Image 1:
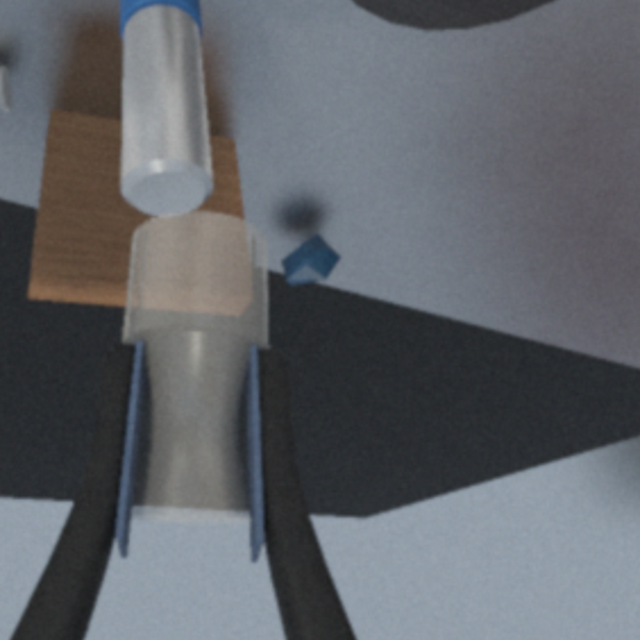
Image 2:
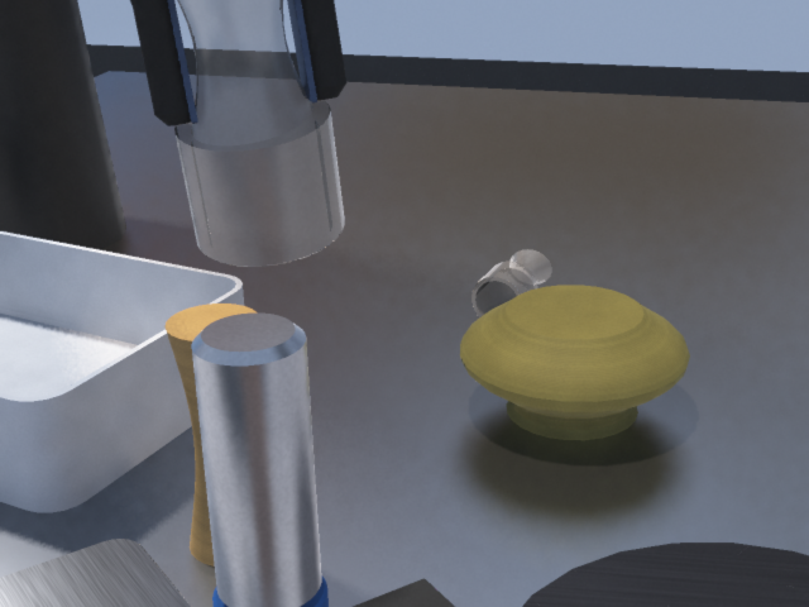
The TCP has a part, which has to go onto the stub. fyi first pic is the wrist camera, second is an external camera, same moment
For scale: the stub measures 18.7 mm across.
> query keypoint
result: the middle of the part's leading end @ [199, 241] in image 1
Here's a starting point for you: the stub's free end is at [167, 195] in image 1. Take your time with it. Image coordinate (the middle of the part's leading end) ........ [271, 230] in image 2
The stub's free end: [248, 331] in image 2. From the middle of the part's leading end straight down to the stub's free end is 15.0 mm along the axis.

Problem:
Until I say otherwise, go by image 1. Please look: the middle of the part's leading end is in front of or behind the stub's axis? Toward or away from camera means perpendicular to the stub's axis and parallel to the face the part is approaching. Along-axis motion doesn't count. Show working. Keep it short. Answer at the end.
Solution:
Image 1: leading end at [199, 241], stub at [167, 195]
Image 2: leading end at [271, 230], stub at [248, 331]
Let g be the gap along the axis, d the offset away from image 1's camera, and s the offset to the right in image 1
s ≈ 5.6 mm
In image 1 it looks 8.7 mm out along the axis: 0.8 g + 0.6 d - 0.02 s = 8.7
In image 2 it looks 16.1 mm out along the axis: 0.91 g - 0.4 d + 0.04 s = 16.1
Solving: g = 15.1 mm, d = -5.4 mm
So: in front

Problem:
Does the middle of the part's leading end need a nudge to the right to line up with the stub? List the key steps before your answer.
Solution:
Leading end at [199, 241], stub at [167, 195]
Gap along the axis ≈ 15.0 mm
Pushed straight on, it lands at [194, 177]
Its miss has a component of 28.1 px to the right
Scale that way ≈ 5.01 px/mm
Offset = 28.1 / 5.01 = 5.6 mm
So: no

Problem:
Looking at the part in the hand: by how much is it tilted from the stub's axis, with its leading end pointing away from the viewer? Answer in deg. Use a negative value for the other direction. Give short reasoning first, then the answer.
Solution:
If it were straight, the part would be seen about 58° from end-on
It's seen about 65° from end-on
Its back end leans 65 - 58 = 7° away from the viewer, so its leading end points toward the viewer
So: -7

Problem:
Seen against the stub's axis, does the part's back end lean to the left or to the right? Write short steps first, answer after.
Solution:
Leading end at [199, 241]
30 mm back along its center line: [193, 412]
If it were straight, that would be at [211, 406]
The difference has a component of 18.1 px to the left
At about 6.38 px/mm, that's 18.1 / 6.38 = 2.8 mm
Its back end leans asin(2.8 / 30) = 5° that way, so its leading end points to the right
So: left
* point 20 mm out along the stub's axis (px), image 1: [171, 282]
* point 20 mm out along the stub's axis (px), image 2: [238, 215]
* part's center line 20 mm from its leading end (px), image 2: [252, 116]
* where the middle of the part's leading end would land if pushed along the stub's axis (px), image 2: [277, 314]
